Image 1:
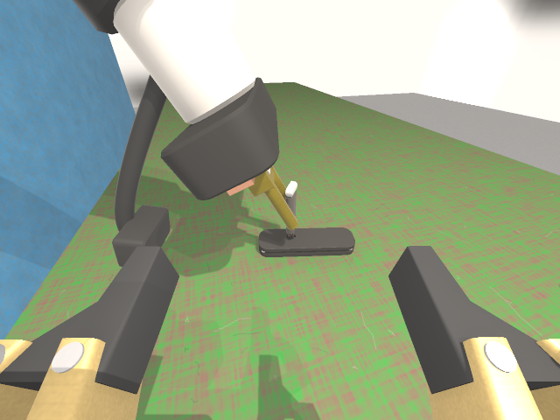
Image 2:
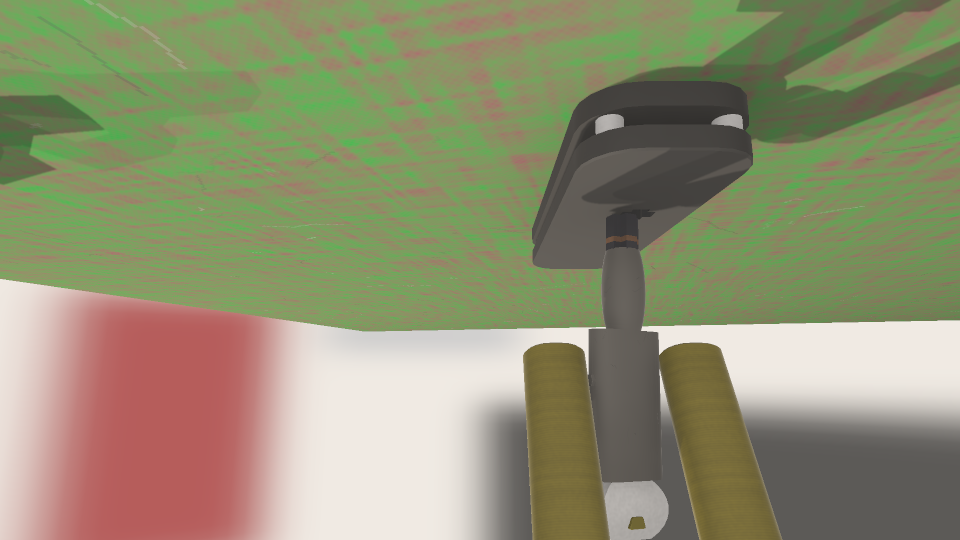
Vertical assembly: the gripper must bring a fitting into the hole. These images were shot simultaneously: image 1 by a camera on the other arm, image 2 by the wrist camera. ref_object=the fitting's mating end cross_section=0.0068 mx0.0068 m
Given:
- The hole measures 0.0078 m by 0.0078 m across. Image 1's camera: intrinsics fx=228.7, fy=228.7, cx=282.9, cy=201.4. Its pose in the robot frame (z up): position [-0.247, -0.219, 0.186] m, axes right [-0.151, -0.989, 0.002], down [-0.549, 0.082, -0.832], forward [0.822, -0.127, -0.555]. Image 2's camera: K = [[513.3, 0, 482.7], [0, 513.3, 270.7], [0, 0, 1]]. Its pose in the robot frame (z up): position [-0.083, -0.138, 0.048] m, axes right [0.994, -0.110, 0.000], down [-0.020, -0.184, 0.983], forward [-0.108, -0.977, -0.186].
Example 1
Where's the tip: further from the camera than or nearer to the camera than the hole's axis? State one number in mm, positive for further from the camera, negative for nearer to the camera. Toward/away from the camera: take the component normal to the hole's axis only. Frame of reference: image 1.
-4.4

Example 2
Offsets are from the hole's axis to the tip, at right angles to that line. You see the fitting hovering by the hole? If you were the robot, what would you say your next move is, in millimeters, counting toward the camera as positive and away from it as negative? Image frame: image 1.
-4.4 mm

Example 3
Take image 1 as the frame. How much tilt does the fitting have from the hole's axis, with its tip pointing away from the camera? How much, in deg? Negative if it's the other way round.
2

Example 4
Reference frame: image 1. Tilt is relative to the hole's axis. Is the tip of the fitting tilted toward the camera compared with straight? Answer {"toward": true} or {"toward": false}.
{"toward": false}

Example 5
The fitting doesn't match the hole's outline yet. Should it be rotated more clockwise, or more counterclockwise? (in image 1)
It should be rotated more counterclockwise.

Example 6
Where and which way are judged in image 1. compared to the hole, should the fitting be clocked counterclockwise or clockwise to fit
counterclockwise

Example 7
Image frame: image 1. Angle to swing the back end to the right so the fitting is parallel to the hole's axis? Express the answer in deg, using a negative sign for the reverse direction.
0

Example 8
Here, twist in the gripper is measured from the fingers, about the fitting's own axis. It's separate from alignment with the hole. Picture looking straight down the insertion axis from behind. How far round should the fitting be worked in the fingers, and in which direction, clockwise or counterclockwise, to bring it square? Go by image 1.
22° counterclockwise

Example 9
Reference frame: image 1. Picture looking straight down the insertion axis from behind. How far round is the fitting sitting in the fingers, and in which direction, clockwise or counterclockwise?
22° clockwise
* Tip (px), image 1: [290, 237]
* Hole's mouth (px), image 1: [292, 235]
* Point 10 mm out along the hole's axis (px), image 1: [292, 229]
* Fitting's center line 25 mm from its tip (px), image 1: [290, 220]
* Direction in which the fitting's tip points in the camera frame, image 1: [0.00, 0.81, 0.58]
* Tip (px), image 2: [621, 217]
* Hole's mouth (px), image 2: [636, 214]
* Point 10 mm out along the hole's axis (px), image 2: [639, 255]
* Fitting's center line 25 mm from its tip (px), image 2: [623, 325]
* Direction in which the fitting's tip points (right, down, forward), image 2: [0.04, -0.98, 0.19]
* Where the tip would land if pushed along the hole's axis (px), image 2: [621, 211]
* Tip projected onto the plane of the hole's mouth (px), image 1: [290, 238]

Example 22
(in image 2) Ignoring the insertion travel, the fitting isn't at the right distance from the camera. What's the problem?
It's too close to the camera.
